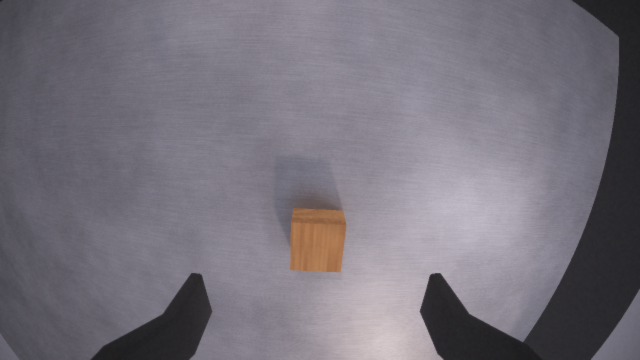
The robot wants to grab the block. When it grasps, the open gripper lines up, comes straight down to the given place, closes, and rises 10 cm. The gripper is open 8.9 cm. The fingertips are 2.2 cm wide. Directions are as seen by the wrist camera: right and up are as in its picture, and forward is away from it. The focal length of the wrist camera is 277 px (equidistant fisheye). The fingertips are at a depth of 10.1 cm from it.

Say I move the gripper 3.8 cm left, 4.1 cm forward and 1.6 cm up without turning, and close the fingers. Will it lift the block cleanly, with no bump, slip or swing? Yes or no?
No

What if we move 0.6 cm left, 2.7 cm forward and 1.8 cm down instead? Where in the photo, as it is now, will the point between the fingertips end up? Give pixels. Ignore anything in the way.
[304, 310]

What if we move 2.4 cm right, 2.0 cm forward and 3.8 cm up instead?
[371, 199]

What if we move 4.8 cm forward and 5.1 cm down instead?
[317, 341]

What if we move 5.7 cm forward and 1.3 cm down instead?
[317, 280]

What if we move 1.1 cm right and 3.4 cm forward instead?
[338, 272]

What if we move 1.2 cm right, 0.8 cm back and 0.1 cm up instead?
[348, 306]
